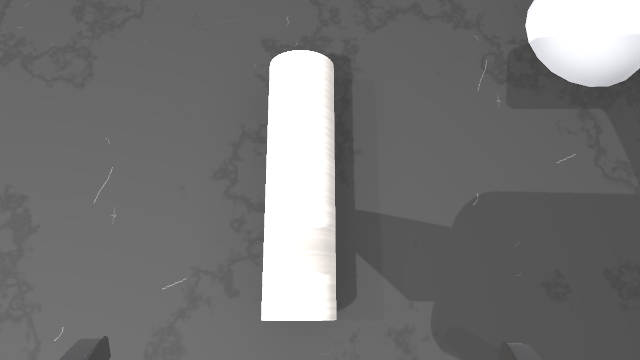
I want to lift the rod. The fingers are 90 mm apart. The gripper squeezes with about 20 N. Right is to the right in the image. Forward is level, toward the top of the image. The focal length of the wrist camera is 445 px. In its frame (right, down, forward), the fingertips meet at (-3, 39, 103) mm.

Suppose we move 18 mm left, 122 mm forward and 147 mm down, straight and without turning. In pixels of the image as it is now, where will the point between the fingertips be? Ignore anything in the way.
(279, 119)

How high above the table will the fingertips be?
-38 mm

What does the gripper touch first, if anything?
The table
